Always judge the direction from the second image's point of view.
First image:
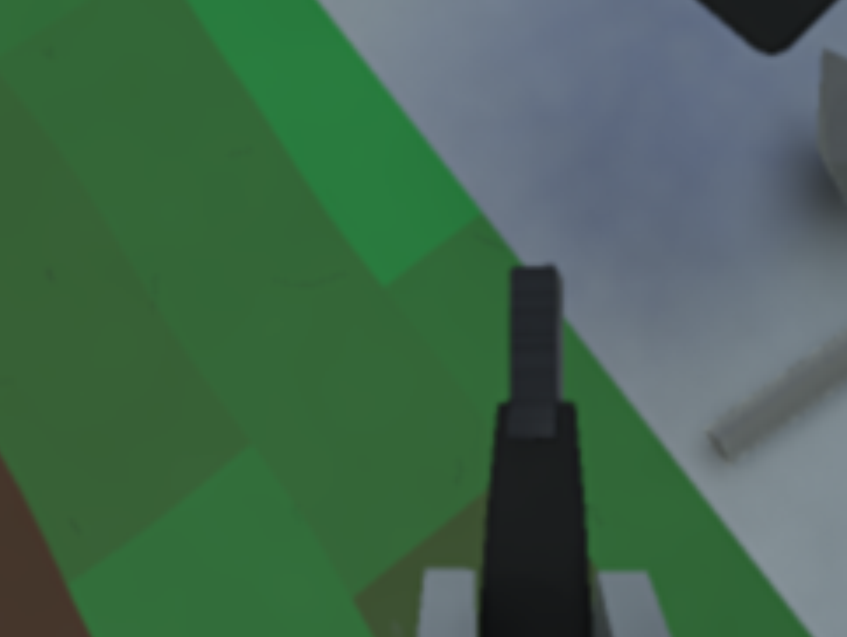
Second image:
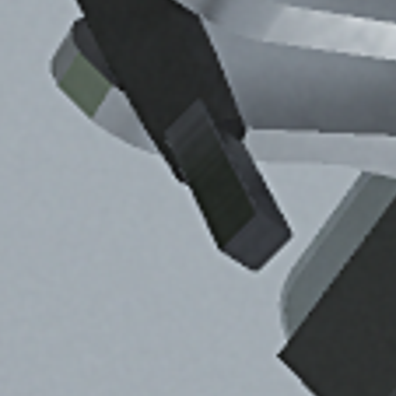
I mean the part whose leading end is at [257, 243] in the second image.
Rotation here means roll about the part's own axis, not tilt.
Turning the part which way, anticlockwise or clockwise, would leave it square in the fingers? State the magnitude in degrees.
anticlockwise, 13°
